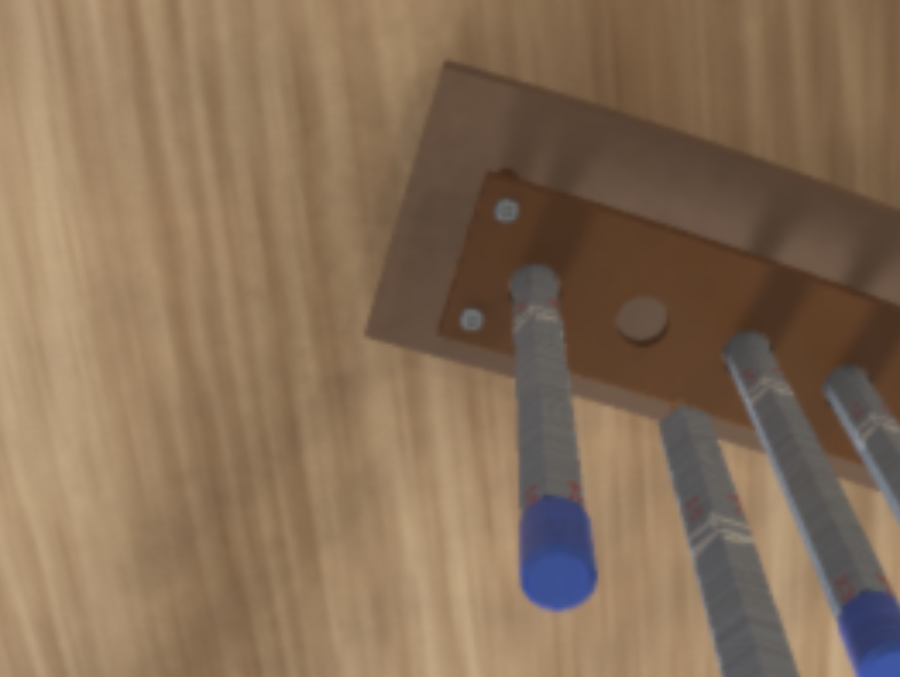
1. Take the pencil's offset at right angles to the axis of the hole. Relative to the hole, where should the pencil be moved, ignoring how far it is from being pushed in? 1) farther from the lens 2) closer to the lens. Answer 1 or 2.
1

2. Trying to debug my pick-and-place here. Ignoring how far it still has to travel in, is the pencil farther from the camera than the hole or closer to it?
Closer

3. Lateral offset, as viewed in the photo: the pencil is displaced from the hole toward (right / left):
Right
